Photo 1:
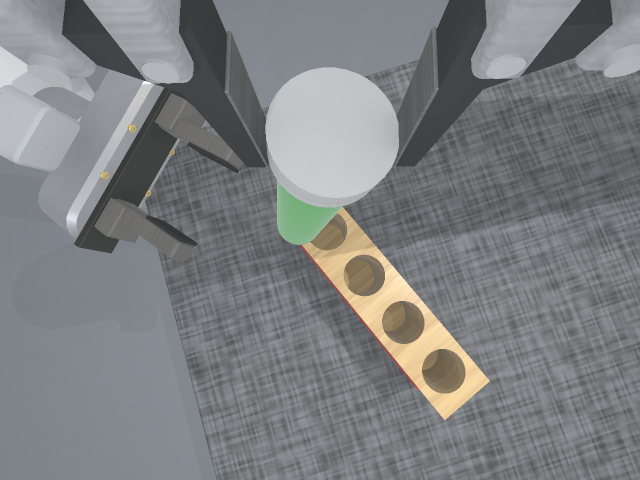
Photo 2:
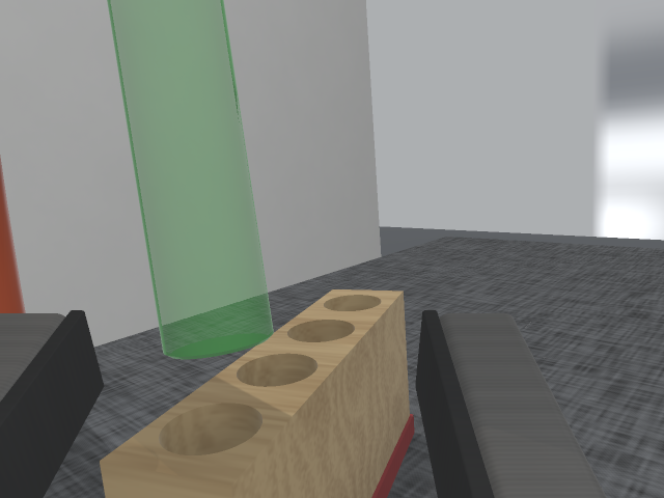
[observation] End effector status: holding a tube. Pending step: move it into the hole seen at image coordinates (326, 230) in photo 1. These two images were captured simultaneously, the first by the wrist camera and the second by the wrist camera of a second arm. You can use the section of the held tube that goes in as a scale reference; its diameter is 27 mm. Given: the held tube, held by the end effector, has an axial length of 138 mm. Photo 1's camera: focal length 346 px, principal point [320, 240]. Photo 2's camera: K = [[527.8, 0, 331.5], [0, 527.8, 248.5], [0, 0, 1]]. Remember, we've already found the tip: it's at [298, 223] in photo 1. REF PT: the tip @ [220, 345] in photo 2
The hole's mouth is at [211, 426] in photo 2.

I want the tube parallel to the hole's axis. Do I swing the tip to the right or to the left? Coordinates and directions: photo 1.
Right
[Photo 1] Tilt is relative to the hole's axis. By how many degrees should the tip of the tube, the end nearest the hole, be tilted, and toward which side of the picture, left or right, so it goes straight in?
9° to the right
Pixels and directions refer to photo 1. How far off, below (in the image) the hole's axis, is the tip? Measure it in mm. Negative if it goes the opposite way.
0
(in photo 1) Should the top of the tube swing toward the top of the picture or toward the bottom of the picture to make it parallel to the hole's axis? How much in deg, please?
0 deg
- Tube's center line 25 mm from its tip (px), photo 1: [301, 216]
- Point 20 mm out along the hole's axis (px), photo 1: [326, 225]
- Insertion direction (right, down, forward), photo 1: [0.03, 0.12, 0.99]
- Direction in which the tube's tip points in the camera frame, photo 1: [-0.12, 0.11, 0.99]
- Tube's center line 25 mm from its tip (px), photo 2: [204, 245]
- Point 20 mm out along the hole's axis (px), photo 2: [203, 361]
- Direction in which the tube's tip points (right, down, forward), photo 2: [0.14, 0.99, 0.04]
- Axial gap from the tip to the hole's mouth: 30 mm
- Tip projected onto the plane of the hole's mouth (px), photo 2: [232, 454]
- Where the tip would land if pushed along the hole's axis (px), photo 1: [302, 230]
